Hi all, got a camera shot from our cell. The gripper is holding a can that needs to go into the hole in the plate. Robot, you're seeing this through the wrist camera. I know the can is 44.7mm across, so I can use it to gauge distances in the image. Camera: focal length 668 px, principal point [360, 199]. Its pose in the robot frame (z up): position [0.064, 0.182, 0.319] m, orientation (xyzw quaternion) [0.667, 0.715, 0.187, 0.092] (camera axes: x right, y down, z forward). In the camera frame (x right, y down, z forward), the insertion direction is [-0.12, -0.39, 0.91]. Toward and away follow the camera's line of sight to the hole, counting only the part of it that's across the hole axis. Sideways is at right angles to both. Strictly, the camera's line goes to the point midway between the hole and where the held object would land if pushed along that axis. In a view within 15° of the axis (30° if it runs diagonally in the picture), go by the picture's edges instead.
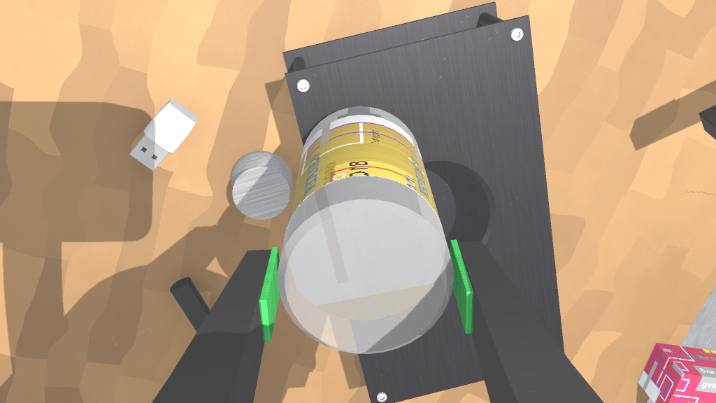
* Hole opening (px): [435, 219]
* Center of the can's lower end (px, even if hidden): [360, 162]
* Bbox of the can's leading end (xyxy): [307, 110, 414, 212]
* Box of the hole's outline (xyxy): [378, 166, 490, 269]
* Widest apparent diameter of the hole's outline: 115 px
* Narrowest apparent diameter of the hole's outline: 101 px
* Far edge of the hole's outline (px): [454, 264]
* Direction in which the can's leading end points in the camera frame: [-0.01, -0.38, 0.92]
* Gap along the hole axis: 5 mm
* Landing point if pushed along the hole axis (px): [359, 158]

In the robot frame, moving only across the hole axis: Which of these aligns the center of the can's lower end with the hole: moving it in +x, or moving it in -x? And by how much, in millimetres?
+x, 24 mm

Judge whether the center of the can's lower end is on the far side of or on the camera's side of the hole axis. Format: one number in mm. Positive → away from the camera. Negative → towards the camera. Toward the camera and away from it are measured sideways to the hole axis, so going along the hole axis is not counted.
-37

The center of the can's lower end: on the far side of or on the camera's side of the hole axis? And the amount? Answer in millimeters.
Camera's side, 37 mm

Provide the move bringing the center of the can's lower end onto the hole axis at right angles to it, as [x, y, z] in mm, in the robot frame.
[24.4, 33.2, 0.0]

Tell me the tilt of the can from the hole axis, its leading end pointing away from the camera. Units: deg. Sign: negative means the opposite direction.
+2.9

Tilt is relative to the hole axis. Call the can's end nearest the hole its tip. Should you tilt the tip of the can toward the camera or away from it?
toward

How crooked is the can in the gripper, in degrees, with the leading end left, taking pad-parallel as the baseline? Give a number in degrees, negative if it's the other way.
0.0

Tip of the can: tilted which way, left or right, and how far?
5.3° to the right
